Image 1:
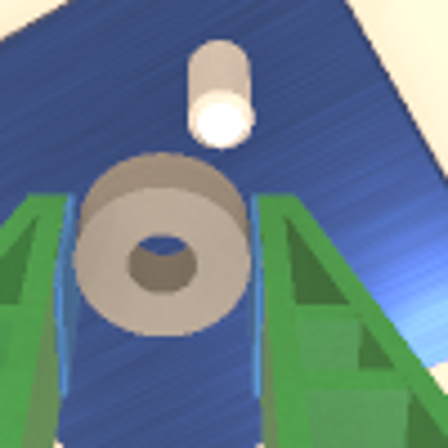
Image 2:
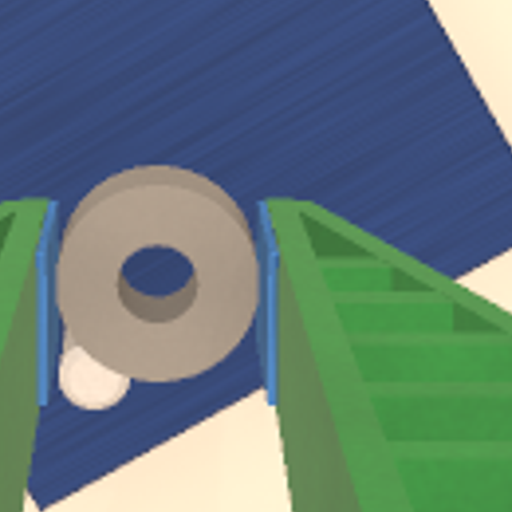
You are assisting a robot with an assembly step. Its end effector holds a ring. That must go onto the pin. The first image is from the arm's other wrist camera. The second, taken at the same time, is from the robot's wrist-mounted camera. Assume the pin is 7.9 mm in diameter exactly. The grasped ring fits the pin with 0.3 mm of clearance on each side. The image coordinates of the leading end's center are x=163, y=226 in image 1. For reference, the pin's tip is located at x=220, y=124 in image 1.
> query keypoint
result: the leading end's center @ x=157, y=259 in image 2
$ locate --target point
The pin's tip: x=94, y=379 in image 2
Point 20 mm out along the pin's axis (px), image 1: x=223, y=207
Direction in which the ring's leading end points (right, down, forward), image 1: [0.00, -0.51, 0.86]
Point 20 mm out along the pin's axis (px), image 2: x=86, y=450
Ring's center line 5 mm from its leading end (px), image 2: x=157, y=273
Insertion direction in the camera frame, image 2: [0.00, -0.16, 0.99]
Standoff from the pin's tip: 0.8 mm
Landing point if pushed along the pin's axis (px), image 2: x=157, y=257
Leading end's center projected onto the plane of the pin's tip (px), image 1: x=164, y=223
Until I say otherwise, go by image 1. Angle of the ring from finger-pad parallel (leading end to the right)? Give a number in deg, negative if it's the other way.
0
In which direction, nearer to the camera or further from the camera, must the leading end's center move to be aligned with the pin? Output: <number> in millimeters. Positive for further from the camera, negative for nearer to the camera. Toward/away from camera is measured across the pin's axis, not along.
-14.0
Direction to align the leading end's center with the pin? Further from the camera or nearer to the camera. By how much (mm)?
Nearer, 14.0 mm
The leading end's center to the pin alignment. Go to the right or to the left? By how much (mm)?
Right, 6.9 mm
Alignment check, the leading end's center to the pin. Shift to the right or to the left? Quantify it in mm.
Right, 6.9 mm
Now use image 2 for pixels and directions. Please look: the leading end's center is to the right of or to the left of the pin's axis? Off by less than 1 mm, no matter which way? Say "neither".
Right
